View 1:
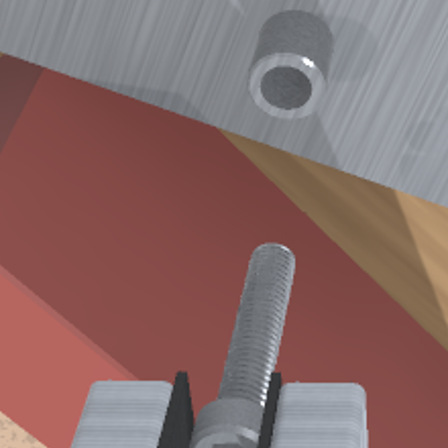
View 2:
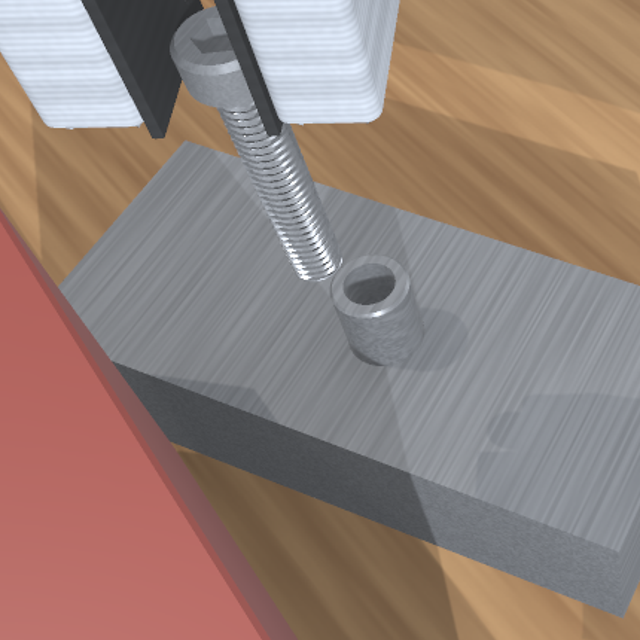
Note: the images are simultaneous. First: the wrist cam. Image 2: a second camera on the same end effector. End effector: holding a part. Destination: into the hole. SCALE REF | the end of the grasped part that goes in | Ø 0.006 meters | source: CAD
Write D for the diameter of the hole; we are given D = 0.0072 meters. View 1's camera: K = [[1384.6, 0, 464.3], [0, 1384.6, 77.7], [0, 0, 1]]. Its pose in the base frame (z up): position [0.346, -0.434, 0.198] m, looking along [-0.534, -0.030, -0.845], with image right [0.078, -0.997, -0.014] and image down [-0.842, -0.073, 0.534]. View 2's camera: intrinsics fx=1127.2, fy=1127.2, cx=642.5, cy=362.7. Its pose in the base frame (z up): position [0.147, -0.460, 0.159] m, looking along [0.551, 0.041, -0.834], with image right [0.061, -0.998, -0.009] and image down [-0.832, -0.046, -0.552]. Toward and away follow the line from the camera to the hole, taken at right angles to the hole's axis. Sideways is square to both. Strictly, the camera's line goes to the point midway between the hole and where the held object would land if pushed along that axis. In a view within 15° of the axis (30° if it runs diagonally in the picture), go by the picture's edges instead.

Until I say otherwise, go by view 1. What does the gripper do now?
Move the part 3 mm left and 13 mm closer to the camera. Then slide it straight in.
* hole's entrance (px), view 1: (286, 88)
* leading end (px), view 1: (273, 259)
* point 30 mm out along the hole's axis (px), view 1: (255, 222)
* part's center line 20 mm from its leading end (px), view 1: (249, 368)
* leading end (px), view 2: (318, 262)
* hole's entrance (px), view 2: (369, 283)
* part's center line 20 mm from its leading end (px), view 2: (265, 141)
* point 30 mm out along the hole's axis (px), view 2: (314, 125)
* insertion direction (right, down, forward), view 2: [0.01, 0.55, 0.83]
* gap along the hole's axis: 21 mm
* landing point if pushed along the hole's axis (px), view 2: (358, 363)
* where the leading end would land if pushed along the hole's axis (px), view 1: (292, 164)
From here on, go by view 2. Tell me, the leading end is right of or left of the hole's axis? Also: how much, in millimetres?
5 mm left
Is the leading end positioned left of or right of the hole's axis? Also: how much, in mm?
5 mm left
